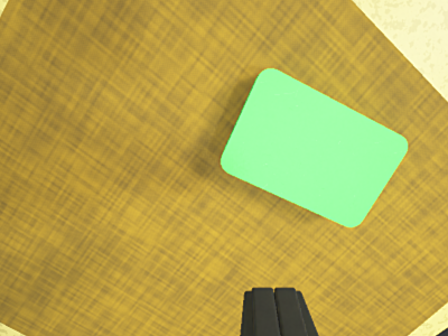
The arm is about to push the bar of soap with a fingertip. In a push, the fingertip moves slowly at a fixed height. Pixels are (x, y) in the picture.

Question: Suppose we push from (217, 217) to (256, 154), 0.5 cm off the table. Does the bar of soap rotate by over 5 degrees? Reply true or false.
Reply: true
